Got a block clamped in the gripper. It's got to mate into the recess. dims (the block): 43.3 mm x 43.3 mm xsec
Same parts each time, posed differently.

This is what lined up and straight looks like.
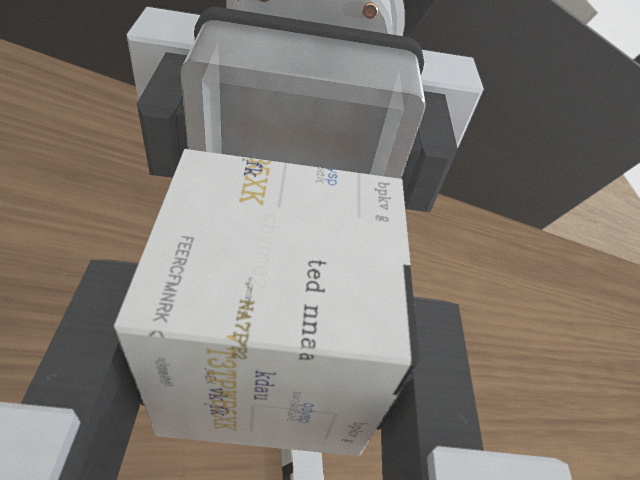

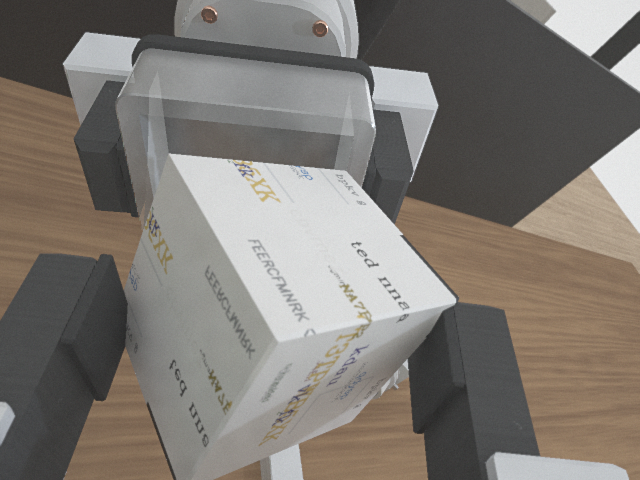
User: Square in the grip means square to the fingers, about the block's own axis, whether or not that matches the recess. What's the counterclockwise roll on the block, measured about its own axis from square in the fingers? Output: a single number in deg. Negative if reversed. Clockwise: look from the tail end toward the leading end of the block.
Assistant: -22

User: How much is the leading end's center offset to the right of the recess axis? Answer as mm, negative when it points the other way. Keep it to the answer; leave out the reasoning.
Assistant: -2

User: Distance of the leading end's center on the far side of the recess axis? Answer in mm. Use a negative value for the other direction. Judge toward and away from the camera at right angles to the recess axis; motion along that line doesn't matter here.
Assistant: -2
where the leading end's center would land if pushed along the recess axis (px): (239, 194)
